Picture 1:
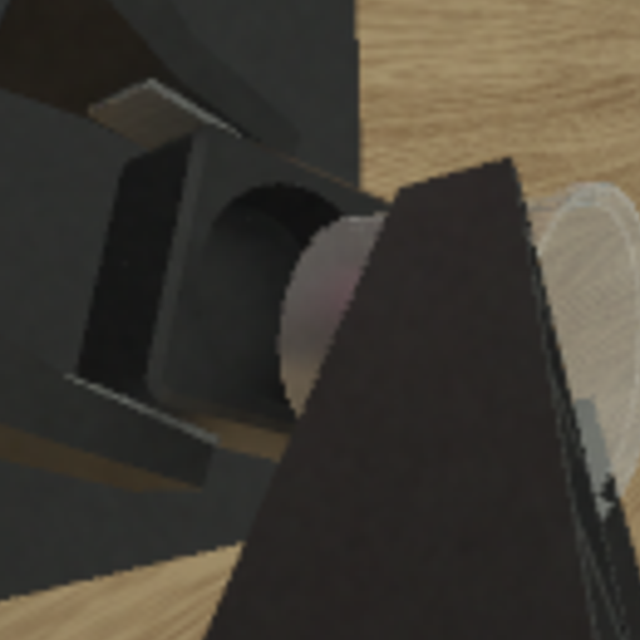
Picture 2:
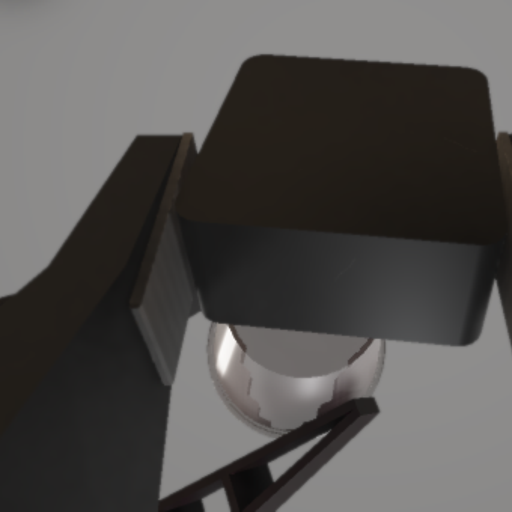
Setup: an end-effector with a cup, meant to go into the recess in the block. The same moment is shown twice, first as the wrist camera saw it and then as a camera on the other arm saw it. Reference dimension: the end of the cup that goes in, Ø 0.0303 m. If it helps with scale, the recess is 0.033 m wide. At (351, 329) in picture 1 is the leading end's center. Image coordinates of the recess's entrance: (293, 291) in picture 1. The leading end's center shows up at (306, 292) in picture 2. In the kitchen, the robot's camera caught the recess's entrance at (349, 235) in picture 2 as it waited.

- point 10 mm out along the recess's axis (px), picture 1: (336, 281)
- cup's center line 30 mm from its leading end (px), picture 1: (551, 352)
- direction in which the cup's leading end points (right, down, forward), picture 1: [-0.84, -0.03, 0.54]
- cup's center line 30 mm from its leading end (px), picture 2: (298, 336)
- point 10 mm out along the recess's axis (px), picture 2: (349, 273)
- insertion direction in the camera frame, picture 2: [0.01, -0.78, -0.63]
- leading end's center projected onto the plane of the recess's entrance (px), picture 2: (302, 234)
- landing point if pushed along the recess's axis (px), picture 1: (281, 343)
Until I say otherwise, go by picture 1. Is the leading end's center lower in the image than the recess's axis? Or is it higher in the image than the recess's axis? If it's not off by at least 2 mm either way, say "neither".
lower
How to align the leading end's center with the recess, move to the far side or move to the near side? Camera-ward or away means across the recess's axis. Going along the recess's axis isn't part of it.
far side
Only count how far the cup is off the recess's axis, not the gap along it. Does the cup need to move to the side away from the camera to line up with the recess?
Yes
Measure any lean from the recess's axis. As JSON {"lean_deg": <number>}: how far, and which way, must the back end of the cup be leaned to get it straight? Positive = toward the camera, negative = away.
{"lean_deg": 12}
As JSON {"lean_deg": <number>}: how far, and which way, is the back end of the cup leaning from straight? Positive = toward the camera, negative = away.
{"lean_deg": -12}
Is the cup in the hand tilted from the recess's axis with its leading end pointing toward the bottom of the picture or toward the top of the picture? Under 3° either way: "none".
up
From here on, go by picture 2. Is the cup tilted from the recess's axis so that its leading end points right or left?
right
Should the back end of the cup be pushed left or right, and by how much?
Right, 5°
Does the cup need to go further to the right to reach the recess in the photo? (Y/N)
Y
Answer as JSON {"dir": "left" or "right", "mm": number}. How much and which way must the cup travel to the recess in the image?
{"dir": "right", "mm": 8.0}
